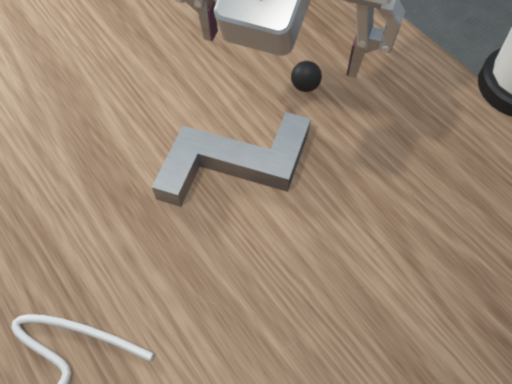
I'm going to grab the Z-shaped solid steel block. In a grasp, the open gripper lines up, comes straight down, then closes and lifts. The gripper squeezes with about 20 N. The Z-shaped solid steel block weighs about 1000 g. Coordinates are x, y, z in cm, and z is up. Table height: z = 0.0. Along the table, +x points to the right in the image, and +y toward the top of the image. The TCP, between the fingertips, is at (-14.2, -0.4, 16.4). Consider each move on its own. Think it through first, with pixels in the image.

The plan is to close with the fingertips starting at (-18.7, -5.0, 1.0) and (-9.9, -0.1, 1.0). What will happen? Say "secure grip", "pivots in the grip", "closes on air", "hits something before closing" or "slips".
Open fingertips: (227, 208) and (319, 163)
Their height above the table: 1.0 cm
Way in: clear.
The fingers overlap it by 1.3 cm from their tips.
They meet a corner or a slope.
That's too steep for friction to hold.
Answer: slips

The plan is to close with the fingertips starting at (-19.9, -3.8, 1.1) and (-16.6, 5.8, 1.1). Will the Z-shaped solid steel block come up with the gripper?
Open fingertips: (215, 197) and (250, 116)
Their height above the table: 1.1 cm
Way in: clear.
The fingers overlap it by 1.3 cm from their tips.
Width at the pads: 2.6 cm
Once gripped, the pads press on it head-on.
Weight: about 1000 g
Center of mass: (234, 158), 0.2 cm horizontally from the middle of where it's gripped
The pads can hold that.
Answer: Yes

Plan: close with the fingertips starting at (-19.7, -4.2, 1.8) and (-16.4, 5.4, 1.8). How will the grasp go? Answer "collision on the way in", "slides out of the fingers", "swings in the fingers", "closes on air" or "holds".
Open fingertips: (216, 196) and (252, 114)
Their height above the table: 1.8 cm
Way in: clear.
The fingers overlap it by 0.5 cm from their tips.
Width at the pads: 2.6 cm
Once gripped, the pads press on it head-on.
Weight: about 1000 g
Center of mass: (234, 158), 0.1 cm horizontally from the middle of where it's gripped
The pads can hold that.
Answer: holds
